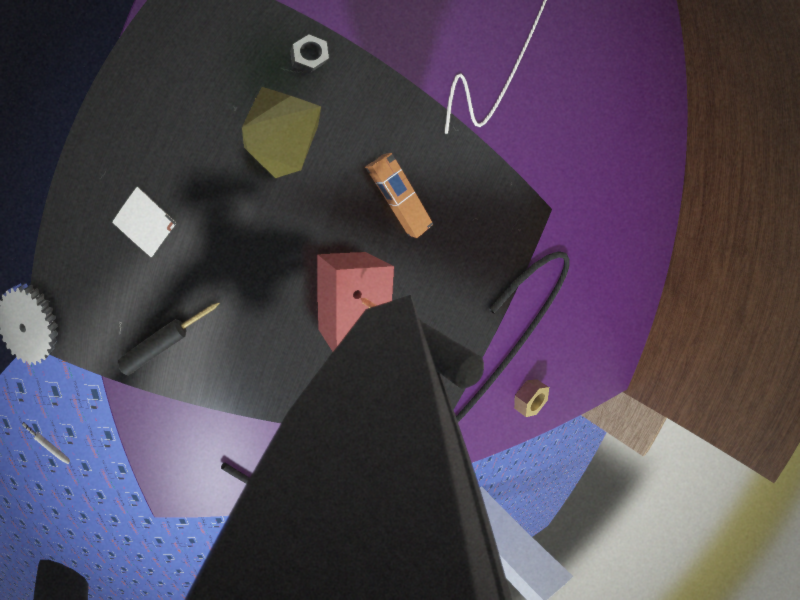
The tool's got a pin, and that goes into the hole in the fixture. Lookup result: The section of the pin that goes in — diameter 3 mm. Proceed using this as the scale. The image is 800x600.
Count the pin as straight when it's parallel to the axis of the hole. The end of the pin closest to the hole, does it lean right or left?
It leans left.
